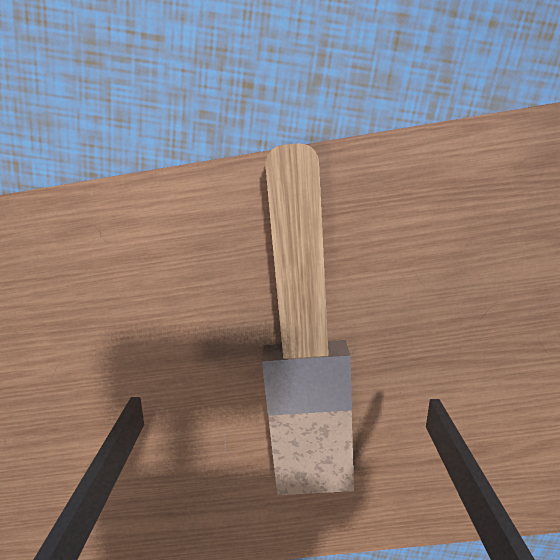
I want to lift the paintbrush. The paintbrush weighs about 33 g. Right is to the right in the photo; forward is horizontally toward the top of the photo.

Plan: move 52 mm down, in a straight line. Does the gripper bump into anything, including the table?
Yes.

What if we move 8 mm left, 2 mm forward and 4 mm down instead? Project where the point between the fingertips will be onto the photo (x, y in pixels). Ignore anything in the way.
(260, 400)

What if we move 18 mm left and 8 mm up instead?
(228, 427)
